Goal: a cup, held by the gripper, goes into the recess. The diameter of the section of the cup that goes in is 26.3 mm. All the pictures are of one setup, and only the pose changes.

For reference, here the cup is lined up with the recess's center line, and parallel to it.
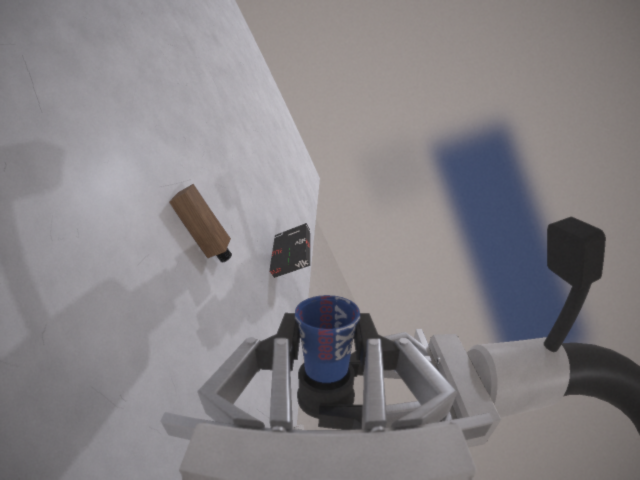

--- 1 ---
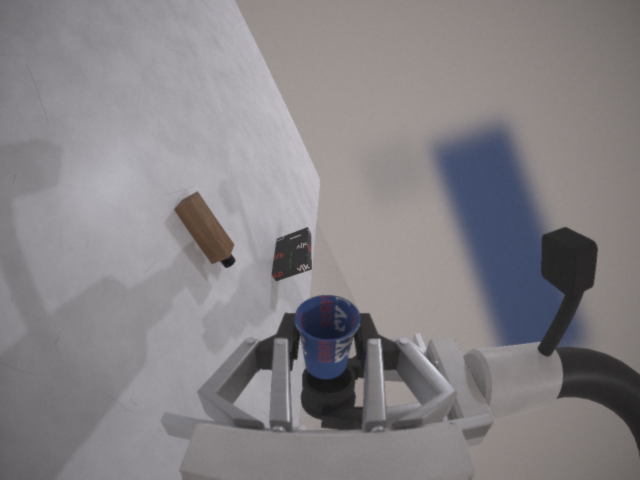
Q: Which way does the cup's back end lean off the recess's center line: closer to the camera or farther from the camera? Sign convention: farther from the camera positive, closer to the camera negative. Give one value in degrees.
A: -12
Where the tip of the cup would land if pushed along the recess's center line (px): [325, 375]

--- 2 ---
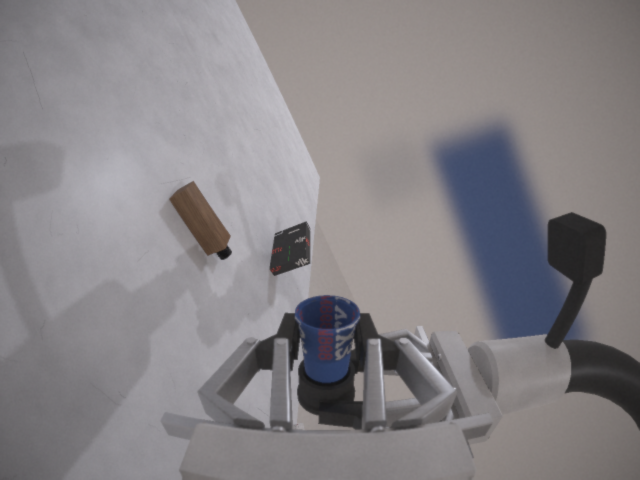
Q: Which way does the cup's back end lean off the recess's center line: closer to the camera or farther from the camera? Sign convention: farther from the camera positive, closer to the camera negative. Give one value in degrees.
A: 0
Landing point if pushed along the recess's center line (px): [326, 369]

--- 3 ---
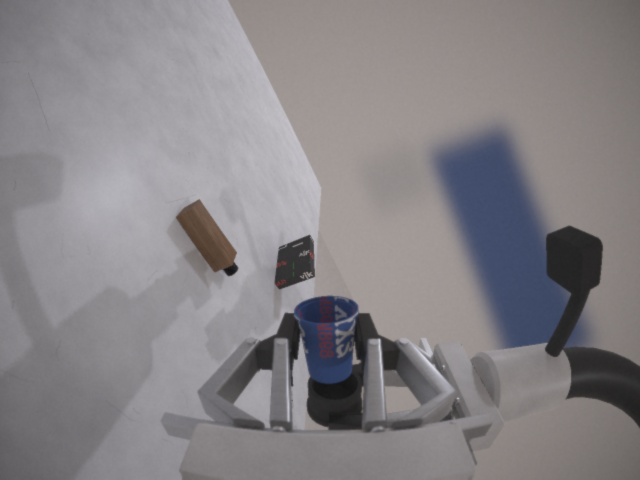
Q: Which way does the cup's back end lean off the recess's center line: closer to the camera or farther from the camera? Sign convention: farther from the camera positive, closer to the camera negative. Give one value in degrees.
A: 4
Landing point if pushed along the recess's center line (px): [330, 387]

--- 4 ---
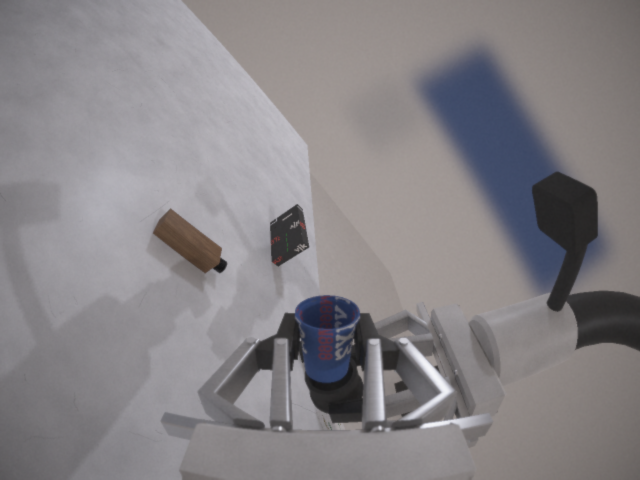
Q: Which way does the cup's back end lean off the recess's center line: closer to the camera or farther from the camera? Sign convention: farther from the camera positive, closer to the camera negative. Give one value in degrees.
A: 5
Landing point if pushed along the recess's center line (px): [330, 378]

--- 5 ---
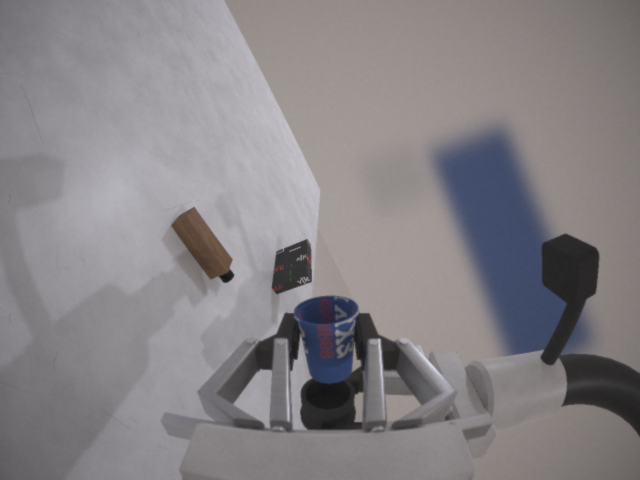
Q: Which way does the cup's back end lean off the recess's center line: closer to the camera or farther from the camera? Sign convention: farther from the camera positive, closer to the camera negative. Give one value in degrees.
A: 3
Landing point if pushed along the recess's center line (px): [330, 393]
